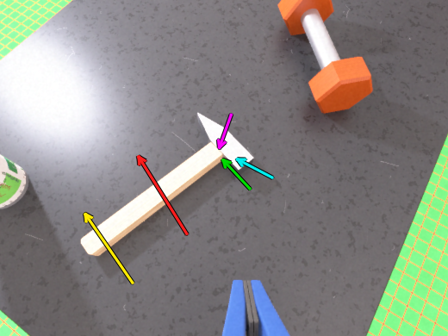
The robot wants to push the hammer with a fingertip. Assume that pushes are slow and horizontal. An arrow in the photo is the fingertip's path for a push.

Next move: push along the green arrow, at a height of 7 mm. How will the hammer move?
It slides along with almost no turn.
